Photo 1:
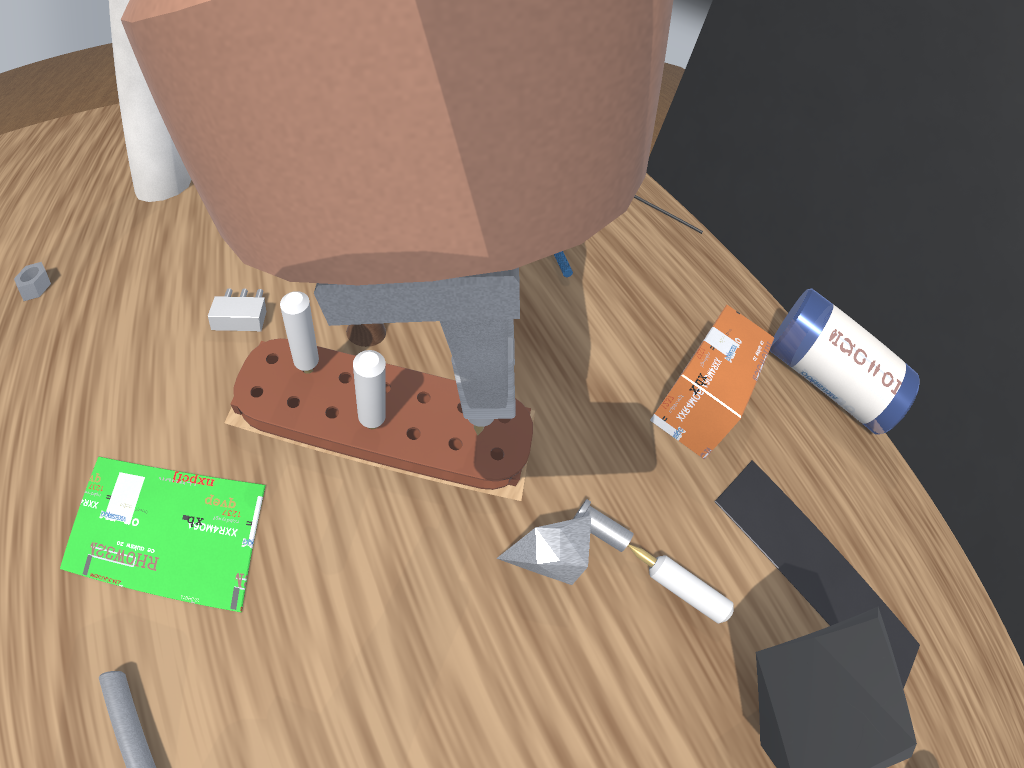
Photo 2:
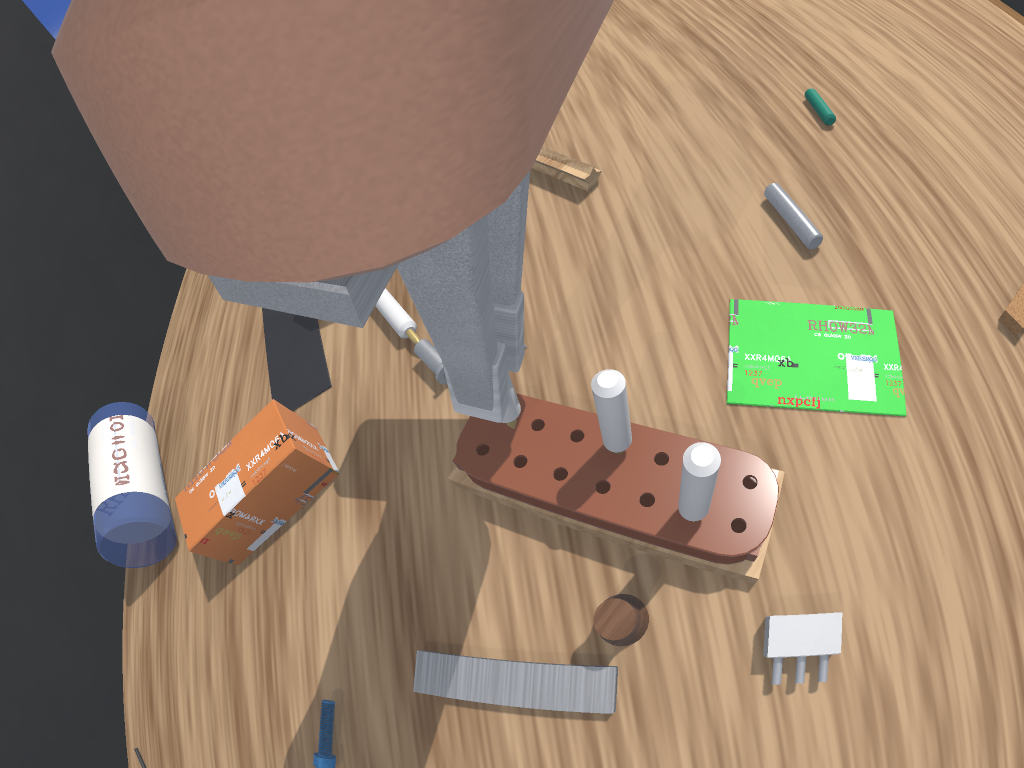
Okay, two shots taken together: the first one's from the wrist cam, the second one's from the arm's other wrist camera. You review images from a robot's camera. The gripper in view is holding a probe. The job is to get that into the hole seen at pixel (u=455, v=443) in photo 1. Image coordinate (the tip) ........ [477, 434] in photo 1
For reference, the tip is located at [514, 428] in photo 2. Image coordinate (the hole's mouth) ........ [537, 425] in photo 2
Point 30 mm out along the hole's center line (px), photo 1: [466, 403]
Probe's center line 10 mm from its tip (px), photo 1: [479, 420]
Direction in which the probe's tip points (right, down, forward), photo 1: [-0.13, 0.57, 0.81]
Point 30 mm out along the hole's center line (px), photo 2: [518, 378]
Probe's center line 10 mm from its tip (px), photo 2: [508, 416]
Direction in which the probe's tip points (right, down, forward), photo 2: [0.18, 0.51, 0.84]
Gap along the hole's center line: 1.9 mm
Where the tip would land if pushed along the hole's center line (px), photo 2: [515, 430]
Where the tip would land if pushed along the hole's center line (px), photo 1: [477, 436]
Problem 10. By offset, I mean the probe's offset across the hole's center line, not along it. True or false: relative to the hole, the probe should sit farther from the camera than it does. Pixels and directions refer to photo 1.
False
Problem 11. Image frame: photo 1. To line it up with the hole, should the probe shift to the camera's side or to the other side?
the camera's side
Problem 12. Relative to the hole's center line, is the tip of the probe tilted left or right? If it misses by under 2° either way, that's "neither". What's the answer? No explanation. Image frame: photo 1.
Right
